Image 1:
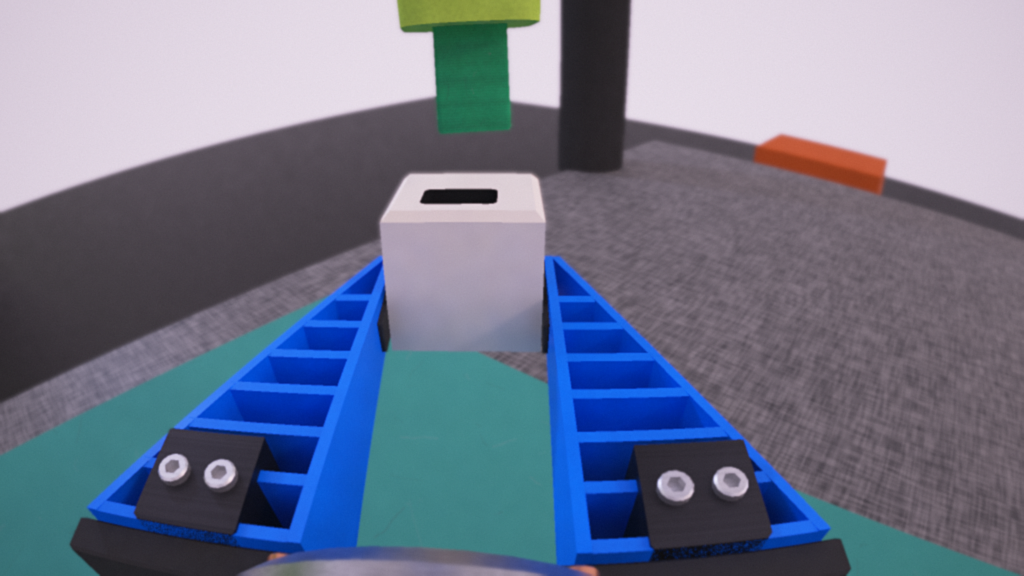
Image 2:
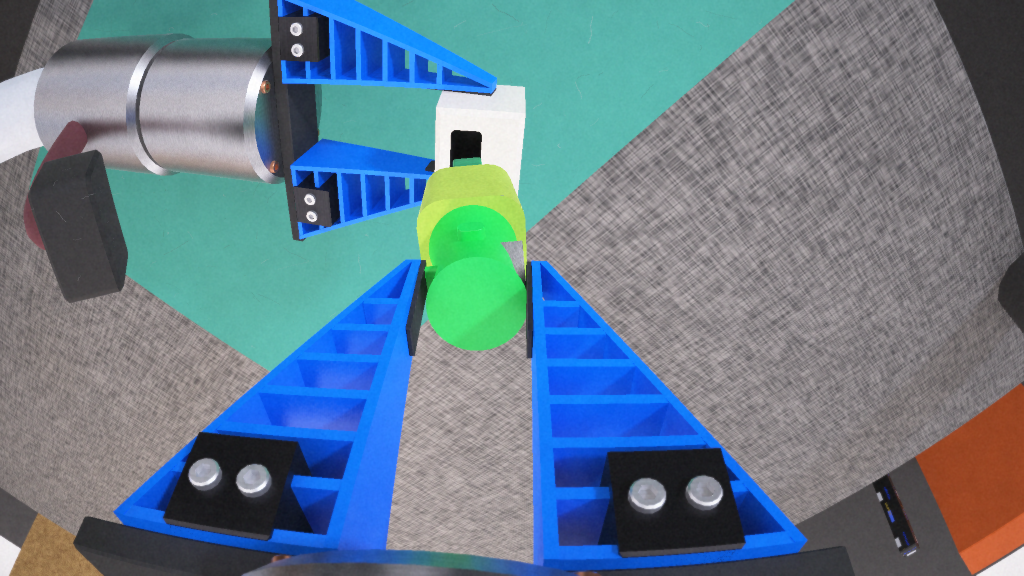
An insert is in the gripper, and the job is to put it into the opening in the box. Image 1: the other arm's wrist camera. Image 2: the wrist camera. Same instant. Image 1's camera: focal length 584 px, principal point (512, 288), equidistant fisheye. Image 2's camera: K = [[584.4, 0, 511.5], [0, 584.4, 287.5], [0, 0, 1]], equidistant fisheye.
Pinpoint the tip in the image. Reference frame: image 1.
(473, 129)
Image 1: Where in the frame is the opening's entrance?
(459, 196)
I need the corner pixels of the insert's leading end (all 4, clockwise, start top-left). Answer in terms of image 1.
(439, 129), (505, 126), (510, 129), (439, 134)
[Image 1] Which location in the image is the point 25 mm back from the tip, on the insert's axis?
(468, 10)
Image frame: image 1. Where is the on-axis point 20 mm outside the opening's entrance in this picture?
(457, 102)
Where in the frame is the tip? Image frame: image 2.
(468, 178)
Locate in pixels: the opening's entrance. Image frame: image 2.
(465, 152)
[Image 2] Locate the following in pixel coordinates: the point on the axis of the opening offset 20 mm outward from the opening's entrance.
(460, 177)
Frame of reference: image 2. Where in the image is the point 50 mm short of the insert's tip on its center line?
(474, 259)
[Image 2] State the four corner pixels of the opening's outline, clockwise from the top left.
(450, 129), (482, 131), (479, 174), (449, 172)
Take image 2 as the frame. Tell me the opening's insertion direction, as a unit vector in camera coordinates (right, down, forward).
[0.01, -0.60, 0.80]
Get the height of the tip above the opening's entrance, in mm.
14 mm
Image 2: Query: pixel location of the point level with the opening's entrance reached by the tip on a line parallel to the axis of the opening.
(471, 160)
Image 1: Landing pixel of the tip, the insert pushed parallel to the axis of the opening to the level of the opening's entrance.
(474, 193)
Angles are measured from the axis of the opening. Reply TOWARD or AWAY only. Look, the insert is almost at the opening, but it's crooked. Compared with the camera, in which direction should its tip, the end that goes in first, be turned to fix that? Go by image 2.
TOWARD
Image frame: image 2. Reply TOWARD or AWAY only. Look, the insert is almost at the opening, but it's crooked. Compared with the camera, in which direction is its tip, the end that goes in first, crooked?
AWAY
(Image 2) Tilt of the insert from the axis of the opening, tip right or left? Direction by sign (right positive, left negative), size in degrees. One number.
-5
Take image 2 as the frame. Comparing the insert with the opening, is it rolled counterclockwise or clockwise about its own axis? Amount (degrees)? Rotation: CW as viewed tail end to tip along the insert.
counterclockwise, 7°
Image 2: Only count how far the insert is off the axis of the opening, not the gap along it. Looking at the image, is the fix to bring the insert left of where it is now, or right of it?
The fix is to bring it left.
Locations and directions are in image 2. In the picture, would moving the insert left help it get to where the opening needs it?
Yes
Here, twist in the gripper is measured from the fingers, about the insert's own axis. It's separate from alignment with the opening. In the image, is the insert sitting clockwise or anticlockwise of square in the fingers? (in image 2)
anticlockwise
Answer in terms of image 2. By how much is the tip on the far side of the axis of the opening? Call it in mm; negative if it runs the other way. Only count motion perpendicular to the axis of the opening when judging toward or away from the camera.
3
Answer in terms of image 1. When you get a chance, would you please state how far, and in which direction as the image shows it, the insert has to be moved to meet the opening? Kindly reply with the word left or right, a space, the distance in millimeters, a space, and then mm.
left 3 mm
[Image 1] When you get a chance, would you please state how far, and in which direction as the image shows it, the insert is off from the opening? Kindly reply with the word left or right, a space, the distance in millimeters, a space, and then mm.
right 3 mm
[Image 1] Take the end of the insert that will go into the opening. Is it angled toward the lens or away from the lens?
Toward the lens
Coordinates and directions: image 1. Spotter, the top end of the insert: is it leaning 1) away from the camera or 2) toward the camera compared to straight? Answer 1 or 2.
1
